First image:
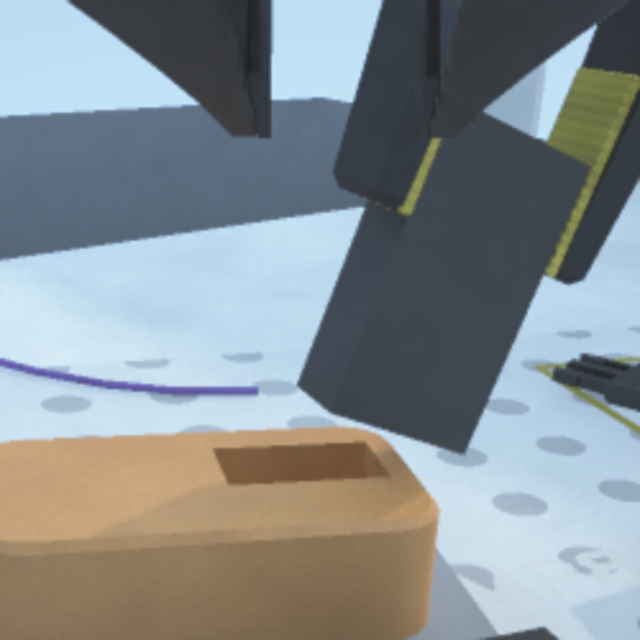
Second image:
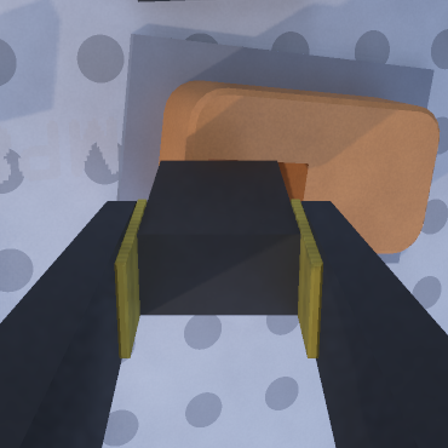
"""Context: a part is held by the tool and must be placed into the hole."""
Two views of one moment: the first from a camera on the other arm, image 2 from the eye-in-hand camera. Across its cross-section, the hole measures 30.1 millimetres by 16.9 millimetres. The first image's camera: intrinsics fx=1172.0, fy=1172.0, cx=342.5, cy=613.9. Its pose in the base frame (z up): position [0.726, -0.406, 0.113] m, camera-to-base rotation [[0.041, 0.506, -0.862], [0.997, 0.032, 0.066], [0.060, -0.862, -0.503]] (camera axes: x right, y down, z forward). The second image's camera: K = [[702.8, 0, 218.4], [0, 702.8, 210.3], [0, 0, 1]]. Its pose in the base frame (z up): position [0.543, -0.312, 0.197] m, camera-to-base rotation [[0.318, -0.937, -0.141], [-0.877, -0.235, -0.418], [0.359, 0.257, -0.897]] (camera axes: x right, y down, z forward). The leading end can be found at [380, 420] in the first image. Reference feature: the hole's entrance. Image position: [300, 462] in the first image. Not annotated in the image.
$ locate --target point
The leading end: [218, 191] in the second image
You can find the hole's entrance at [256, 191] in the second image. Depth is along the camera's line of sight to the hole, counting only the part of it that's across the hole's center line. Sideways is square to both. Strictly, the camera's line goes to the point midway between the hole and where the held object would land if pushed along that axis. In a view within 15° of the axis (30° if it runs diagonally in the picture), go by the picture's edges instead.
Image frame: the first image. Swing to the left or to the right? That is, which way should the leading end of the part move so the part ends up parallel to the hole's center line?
right
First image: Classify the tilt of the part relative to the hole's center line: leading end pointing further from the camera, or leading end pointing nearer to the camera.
nearer
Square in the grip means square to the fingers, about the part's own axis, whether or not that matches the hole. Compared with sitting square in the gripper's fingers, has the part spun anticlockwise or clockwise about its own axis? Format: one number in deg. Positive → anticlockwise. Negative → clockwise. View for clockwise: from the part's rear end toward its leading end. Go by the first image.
0
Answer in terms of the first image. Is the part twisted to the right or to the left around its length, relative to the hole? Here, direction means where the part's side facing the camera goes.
right
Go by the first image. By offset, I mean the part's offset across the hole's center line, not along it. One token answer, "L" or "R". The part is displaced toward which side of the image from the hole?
R
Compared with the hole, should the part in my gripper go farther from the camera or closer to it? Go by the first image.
It should go closer to the camera.
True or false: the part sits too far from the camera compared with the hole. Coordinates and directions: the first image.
True
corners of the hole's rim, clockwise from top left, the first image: [212, 448], [365, 441], [391, 476], [228, 485]
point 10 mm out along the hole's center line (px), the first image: [302, 411]
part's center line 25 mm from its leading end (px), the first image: [434, 290]
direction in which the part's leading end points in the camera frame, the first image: [-0.37, 0.87, 0.31]
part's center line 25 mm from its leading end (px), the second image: [218, 223]
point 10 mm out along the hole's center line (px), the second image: [271, 200]
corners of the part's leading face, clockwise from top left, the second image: [160, 160], [277, 160], [275, 221], [162, 221]
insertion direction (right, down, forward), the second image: [-0.36, -0.26, 0.90]
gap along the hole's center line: 8.2 mm
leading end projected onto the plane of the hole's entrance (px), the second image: [207, 184]
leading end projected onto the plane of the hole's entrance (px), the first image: [377, 462]
